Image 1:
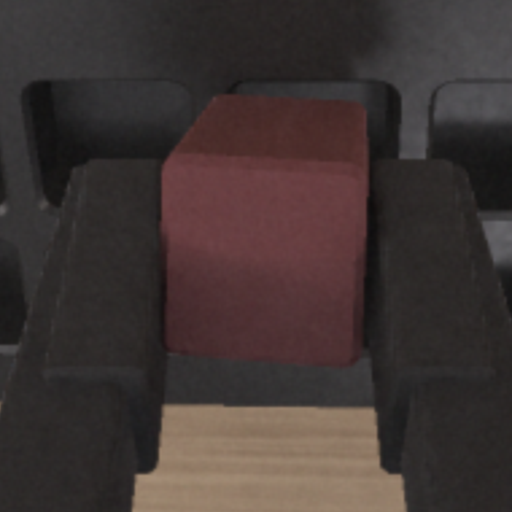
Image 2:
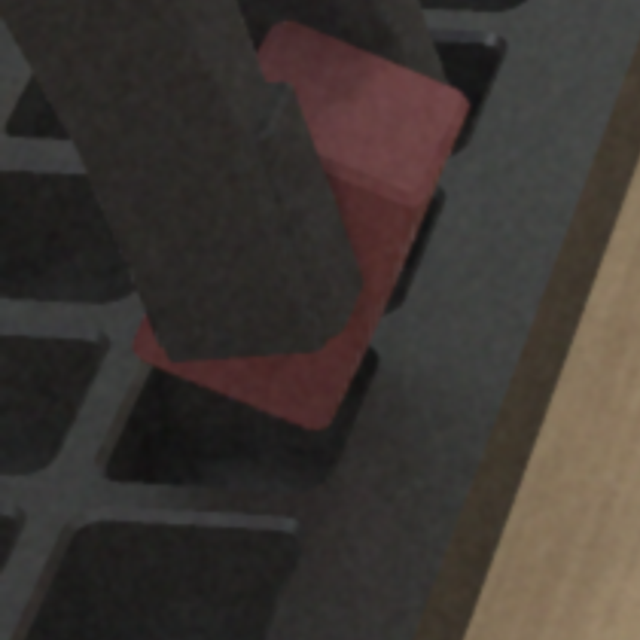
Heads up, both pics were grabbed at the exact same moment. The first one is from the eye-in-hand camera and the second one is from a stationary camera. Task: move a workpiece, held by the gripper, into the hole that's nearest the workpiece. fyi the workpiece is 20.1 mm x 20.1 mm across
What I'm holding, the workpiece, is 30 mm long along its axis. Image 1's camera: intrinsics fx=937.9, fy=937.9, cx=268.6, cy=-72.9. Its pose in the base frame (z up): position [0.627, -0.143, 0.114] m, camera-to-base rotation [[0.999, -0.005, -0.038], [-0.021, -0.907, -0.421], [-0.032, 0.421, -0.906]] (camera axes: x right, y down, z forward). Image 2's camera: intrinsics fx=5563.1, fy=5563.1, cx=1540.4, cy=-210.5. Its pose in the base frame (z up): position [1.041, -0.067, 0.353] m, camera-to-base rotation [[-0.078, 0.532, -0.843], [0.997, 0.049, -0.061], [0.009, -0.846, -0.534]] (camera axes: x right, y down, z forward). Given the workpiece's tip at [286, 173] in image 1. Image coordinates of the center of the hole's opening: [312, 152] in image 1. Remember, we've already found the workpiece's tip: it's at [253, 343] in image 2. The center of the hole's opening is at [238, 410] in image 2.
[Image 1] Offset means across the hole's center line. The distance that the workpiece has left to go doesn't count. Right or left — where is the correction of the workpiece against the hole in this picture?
Right
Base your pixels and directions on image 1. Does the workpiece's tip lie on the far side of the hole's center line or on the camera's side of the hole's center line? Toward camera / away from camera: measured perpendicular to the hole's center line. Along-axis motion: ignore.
camera's side
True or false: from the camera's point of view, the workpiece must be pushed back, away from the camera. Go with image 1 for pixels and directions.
True
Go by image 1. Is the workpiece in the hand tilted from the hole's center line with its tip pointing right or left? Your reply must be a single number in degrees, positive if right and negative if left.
4
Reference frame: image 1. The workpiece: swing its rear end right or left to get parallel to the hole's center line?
right
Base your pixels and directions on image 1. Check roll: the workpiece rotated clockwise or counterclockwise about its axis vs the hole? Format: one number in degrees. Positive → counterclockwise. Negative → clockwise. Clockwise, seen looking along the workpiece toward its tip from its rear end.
-1
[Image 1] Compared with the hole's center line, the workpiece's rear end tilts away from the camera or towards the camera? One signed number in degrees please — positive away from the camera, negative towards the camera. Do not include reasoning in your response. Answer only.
-23
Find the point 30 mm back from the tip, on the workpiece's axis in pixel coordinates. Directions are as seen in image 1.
[260, 262]
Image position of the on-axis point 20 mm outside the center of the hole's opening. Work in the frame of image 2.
[214, 245]
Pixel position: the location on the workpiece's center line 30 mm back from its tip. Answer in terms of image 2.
[349, 106]
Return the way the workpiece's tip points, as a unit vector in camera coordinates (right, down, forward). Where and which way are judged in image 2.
[-0.41, 0.79, 0.46]
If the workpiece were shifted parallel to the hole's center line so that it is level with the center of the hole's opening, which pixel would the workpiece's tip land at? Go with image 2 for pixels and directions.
[260, 389]
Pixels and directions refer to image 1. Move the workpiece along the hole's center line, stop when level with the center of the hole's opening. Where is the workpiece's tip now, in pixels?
[286, 145]
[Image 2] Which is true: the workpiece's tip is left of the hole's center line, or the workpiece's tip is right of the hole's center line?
right
